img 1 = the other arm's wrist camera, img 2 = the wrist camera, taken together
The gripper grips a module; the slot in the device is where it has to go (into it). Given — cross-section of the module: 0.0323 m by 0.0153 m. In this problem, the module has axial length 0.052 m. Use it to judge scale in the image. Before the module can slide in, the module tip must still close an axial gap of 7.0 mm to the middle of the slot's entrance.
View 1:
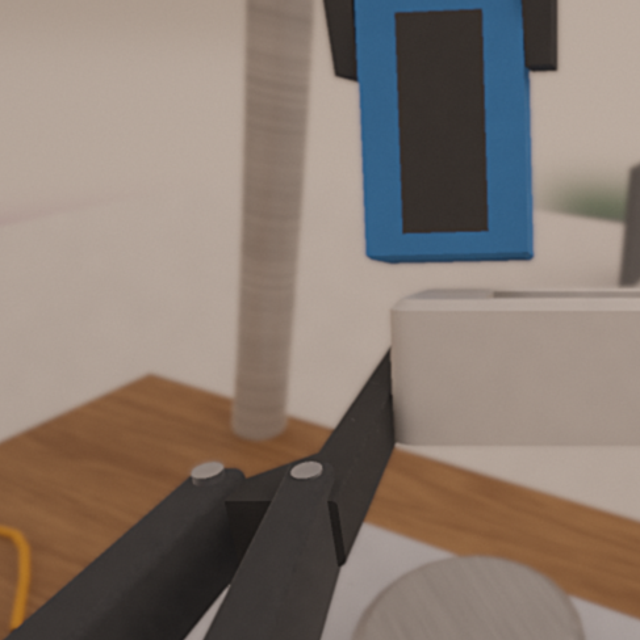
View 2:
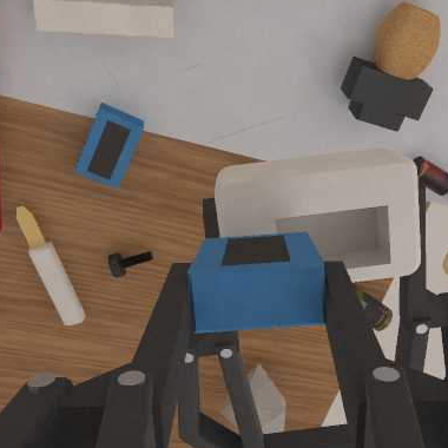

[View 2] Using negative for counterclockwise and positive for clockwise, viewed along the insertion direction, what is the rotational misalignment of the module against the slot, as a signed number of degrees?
+3°
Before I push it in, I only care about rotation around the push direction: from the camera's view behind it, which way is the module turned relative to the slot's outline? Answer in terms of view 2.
Clockwise
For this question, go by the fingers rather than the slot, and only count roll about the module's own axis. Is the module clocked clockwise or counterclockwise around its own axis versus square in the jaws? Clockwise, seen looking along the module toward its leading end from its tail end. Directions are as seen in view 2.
Counterclockwise
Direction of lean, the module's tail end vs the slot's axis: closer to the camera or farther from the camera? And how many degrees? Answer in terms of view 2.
Closer, 5°
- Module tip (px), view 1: [453, 261]
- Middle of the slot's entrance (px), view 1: [577, 294]
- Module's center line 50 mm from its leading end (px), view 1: [446, 12]
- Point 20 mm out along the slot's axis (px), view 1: [577, 196]
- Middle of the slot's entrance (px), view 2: [333, 241]
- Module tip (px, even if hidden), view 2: [257, 258]
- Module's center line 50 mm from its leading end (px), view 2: [258, 296]
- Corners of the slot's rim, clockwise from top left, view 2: [275, 218], [387, 205], [391, 263], [281, 277]
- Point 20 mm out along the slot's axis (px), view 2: [343, 258]
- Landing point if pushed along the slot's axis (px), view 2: [256, 252]
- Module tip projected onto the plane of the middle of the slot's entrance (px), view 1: [454, 294]
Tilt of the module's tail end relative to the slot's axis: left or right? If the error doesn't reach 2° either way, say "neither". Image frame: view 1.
neither
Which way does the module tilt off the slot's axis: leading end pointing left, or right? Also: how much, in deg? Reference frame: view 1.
Right, 1°
